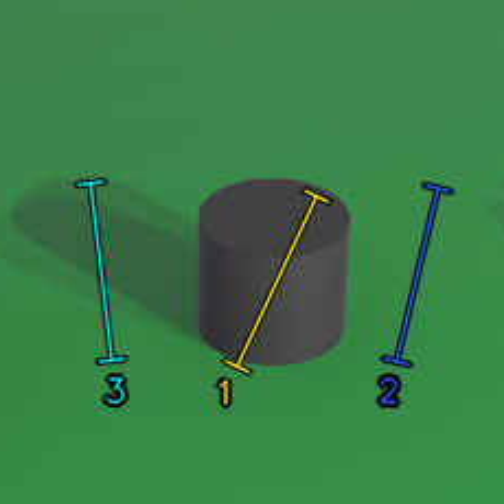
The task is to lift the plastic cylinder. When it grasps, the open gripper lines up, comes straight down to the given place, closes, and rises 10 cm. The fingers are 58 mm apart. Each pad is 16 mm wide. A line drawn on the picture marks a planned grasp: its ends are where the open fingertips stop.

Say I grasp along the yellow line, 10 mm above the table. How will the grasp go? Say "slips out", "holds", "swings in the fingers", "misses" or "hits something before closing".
holds
